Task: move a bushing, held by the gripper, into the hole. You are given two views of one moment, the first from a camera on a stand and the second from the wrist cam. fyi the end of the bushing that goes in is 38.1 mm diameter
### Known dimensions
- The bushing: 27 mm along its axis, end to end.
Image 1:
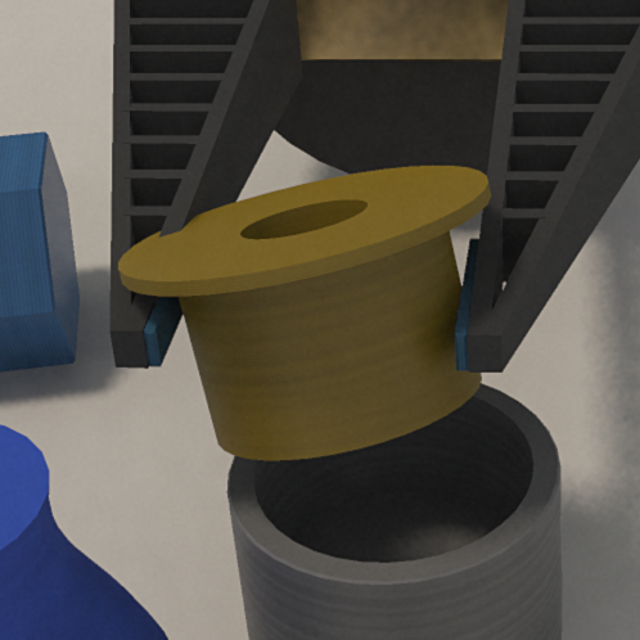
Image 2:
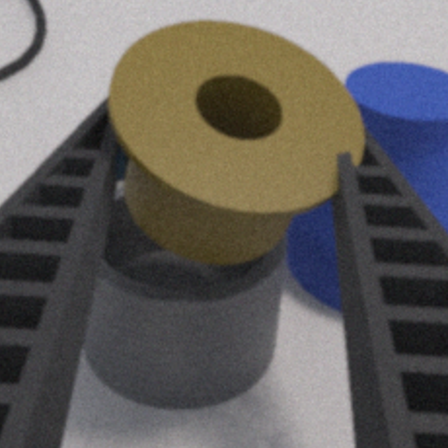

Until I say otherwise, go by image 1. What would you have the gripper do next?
Swing the bushing's upper end 8.2° right and 18.3° towards the camera, pivoting on its leading end. Shift the bushing 5.5 mm right and 0.9 mm towards the camera. Then push it straight in.

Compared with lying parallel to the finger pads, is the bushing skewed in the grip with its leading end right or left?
right
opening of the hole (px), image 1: [394, 467]
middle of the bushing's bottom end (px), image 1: [349, 404]
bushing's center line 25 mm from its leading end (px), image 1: [308, 235]
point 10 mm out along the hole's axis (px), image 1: [389, 412]
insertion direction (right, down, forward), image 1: [0.03, 0.84, 0.54]
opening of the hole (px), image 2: [182, 231]
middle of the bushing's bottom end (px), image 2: [208, 191]
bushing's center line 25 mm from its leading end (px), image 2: [236, 114]
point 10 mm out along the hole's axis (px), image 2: [183, 195]
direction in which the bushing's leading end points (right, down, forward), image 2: [-0.21, 0.65, 0.73]
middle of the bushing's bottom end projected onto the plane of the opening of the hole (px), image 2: [206, 232]
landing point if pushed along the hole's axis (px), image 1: [355, 467]

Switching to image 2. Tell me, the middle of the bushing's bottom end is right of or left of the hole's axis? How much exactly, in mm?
right, 5.6 mm

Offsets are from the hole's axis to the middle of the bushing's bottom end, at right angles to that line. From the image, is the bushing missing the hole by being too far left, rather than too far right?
No

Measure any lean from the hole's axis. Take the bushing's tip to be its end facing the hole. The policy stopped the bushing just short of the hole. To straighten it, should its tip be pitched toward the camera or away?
Its tip should be pitched toward the camera.
